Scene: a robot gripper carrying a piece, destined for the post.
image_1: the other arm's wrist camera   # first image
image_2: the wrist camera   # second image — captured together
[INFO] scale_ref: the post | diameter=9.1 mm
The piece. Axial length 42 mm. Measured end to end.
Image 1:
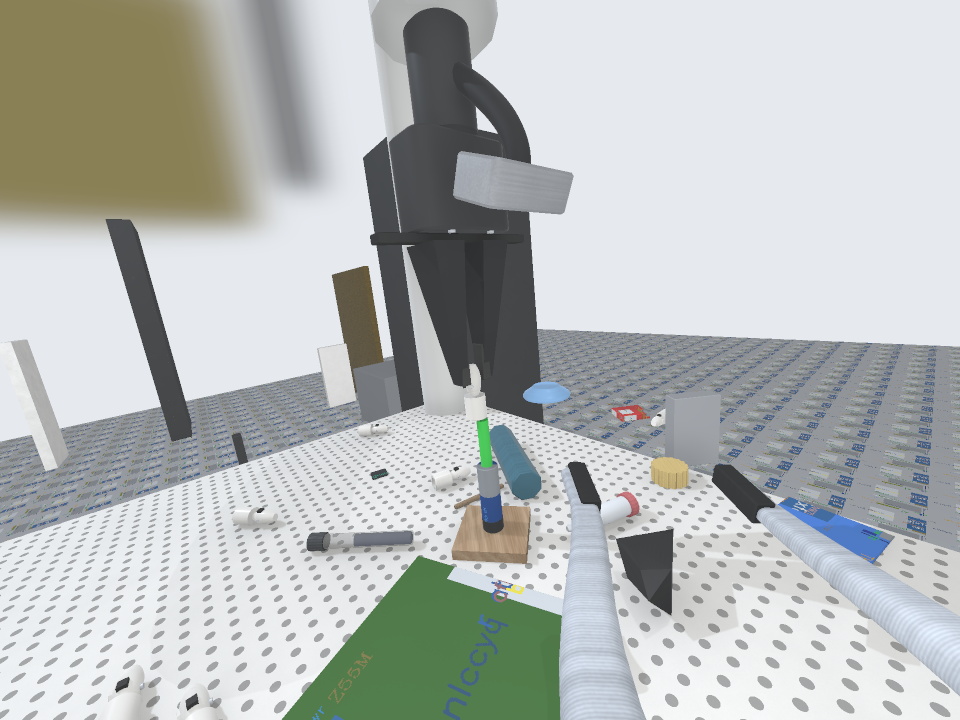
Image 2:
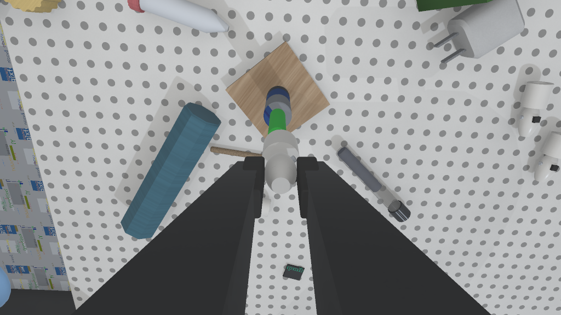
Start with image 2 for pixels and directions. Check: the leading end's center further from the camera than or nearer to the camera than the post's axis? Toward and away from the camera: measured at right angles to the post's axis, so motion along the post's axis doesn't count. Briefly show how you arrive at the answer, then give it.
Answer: Image 2: leading end at [280, 145], post at [277, 136]
Image 1: leading end at [476, 417], post at [482, 419]
Let g be the gap along the axis, d the offset away from image 2's camera, and s the offset to the right in image 2
s ≈ 1.7 mm
In image 2 it looks 4.3 mm out along the axis: 0.32 g + 0.95 d - 0.02 s = 4.3
In image 1 it looks 2.3 mm out along the axis: 0.93 g + 0.28 d - 0.23 s = 2.3
Solving: g = 1.7 mm, d = 4.0 mm
Answer: Further
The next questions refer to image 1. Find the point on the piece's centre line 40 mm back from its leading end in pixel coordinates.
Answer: [471, 366]
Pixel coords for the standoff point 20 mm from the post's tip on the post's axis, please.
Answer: [479, 394]
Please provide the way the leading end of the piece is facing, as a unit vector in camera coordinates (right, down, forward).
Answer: [0.10, 0.97, 0.21]
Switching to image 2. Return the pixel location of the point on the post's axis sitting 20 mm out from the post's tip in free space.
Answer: [276, 151]
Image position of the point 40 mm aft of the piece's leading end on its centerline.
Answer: [280, 183]
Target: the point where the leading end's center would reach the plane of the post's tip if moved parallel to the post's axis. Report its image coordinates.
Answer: [280, 144]
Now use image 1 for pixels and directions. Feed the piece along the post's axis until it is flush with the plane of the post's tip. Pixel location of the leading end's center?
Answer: [477, 419]
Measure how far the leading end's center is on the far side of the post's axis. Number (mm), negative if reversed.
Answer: 2.0
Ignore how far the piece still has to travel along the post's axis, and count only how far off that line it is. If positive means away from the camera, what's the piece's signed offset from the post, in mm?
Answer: +2.0 mm
